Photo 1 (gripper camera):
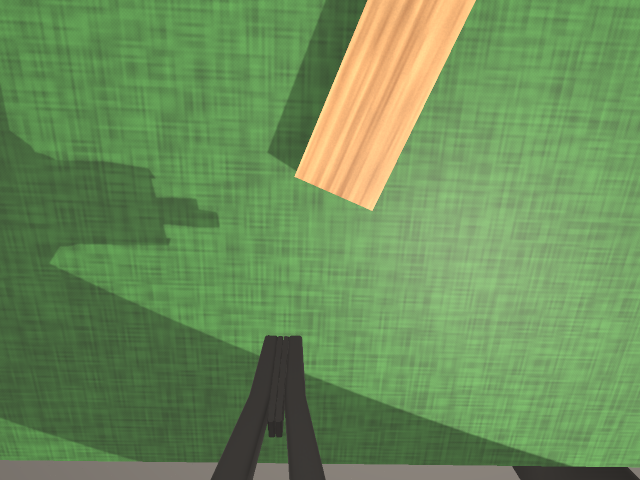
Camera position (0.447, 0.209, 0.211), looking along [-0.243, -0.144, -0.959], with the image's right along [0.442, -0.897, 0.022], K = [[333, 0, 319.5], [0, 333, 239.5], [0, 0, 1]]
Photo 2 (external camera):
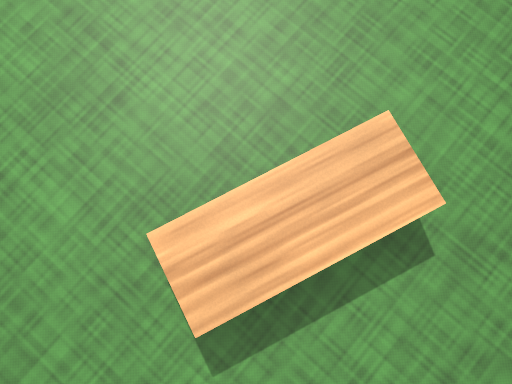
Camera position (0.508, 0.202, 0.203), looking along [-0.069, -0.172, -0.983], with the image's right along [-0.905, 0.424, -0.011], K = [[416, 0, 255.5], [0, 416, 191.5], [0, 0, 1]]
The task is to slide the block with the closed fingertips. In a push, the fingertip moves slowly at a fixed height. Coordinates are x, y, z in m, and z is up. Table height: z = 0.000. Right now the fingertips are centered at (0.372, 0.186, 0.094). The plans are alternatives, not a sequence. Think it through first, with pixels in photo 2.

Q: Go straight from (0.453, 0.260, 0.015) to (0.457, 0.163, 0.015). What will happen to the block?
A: Center of mass: (293, 222)
Path: (435, 339) to (323, 146)
Looking along the push, its line passes 0.030 m right of the center of mass.
Pushing on the right turns it counterclockwise.
Answer: It slides, and turns counterclockwise by about 45° (seen from above).

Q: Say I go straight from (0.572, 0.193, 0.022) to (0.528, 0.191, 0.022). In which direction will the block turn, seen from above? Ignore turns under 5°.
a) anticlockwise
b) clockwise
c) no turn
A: Center of mass: (293, 222)
Path: (114, 315) to (207, 267)
The line of the push goes through the center of mass.
That leaves almost no lever to turn it.
Answer: c
